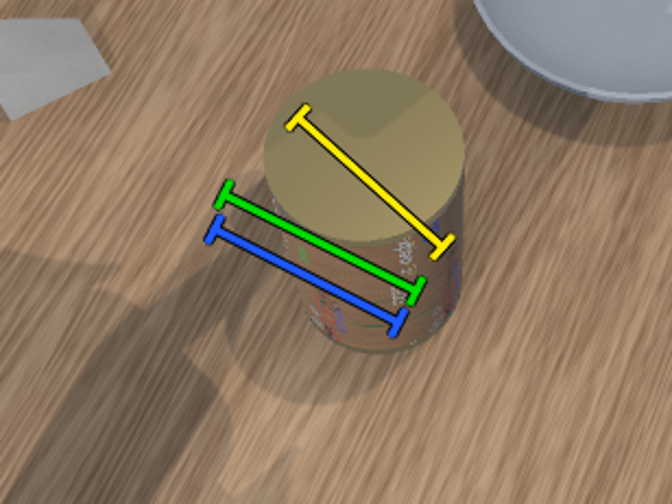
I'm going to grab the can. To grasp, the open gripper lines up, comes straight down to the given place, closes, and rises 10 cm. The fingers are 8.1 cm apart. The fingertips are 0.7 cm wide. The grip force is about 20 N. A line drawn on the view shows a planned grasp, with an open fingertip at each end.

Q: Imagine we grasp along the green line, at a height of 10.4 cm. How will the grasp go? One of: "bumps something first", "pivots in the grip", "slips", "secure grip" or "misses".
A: slips
